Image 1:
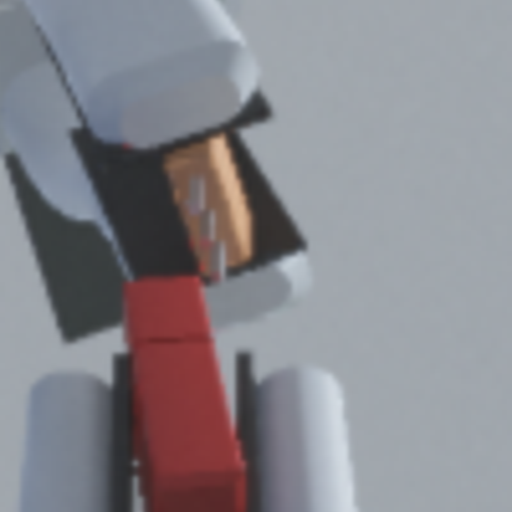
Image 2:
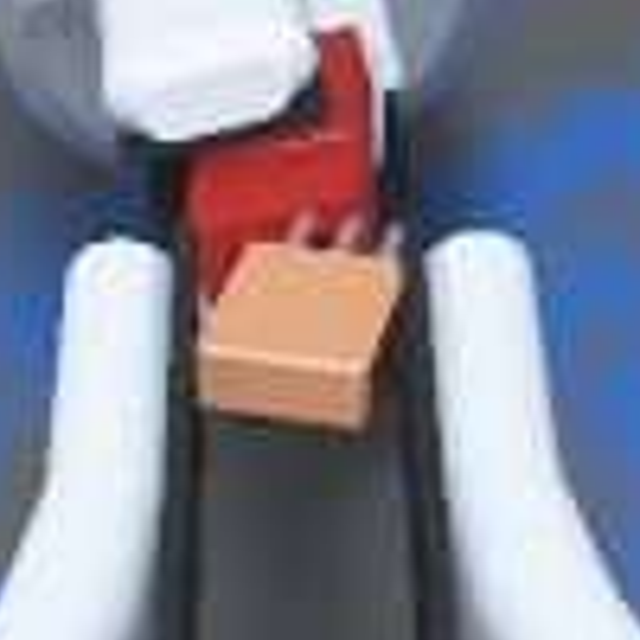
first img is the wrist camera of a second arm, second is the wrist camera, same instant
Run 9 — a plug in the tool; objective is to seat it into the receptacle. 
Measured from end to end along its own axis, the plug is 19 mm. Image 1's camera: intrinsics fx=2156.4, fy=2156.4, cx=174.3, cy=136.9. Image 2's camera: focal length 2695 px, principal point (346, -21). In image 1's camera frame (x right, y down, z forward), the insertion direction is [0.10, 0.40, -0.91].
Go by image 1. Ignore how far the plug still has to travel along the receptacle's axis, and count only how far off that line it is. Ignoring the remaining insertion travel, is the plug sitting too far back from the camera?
No.
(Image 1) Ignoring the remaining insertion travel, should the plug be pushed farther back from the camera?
Yes.
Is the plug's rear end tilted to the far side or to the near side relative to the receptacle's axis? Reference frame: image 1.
Far side
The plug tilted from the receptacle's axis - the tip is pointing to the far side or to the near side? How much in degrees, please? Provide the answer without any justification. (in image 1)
11 degrees to the near side
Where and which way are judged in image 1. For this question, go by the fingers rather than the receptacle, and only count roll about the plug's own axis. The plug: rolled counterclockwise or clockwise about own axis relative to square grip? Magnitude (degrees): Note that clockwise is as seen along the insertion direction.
4 degrees clockwise
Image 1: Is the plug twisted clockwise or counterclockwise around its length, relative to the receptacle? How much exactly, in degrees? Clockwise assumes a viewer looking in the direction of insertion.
16 degrees clockwise
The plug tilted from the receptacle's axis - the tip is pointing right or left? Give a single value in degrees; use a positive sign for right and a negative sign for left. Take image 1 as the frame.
-5
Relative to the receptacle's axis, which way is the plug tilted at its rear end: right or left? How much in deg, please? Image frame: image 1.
5 degrees right
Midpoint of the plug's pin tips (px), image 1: (205, 243)
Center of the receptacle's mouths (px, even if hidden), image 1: (163, 346)
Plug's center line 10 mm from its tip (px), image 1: (207, 202)
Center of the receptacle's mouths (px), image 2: (280, 254)
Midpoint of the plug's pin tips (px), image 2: (353, 224)
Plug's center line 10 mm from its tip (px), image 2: (317, 304)
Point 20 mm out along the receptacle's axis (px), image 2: (271, 450)
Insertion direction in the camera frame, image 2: [0.00, -0.41, 0.91]
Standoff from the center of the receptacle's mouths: 4.7 mm
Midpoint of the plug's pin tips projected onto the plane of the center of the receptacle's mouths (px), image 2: (353, 183)
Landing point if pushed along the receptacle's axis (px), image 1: (213, 275)
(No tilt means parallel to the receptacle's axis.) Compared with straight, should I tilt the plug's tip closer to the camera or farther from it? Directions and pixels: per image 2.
Closer to the camera.
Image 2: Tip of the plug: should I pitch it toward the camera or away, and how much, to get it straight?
Toward, 4°
